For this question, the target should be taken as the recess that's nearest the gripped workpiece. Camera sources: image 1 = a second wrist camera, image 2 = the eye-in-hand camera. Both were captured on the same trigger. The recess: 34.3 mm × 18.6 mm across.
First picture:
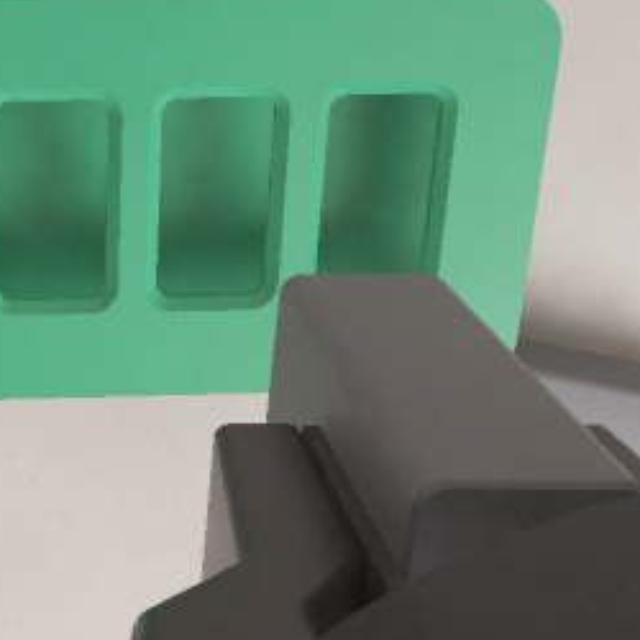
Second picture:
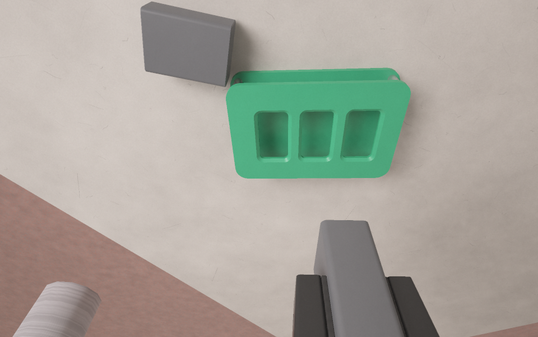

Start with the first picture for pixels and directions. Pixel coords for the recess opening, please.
(216, 202)
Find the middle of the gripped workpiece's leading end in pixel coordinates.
(345, 416)
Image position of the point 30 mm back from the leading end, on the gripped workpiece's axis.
(434, 563)
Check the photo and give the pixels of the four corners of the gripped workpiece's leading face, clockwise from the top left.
(284, 276), (443, 277), (401, 543), (255, 544)
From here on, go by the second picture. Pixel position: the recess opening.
(317, 137)
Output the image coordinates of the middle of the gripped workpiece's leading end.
(338, 247)
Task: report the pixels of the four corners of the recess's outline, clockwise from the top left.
(303, 113), (335, 112), (329, 159), (301, 159)
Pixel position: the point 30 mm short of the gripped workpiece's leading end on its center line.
(353, 325)
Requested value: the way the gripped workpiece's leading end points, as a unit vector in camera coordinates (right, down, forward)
[0.03, -0.62, 0.79]
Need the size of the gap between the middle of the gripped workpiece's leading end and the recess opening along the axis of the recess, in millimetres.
82.3 mm
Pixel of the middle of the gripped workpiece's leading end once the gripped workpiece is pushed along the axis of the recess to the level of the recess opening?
(318, 136)
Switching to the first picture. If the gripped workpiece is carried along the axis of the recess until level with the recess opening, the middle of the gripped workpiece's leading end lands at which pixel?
(211, 207)
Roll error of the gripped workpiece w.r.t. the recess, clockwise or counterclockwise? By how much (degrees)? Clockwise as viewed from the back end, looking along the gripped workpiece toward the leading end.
Clockwise, 2 degrees
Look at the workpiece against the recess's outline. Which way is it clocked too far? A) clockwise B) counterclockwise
A
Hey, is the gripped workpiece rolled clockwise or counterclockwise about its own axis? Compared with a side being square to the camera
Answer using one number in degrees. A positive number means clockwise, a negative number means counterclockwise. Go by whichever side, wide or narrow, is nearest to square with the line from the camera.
34
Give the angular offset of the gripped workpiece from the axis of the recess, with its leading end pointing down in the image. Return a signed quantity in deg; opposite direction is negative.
-1
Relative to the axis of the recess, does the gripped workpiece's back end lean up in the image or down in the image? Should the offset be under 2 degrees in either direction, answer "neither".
neither
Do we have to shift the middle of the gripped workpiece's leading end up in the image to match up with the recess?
Yes
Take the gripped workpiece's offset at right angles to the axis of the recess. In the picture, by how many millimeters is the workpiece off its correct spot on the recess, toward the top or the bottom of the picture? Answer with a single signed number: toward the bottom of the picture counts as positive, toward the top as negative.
+0.9 mm
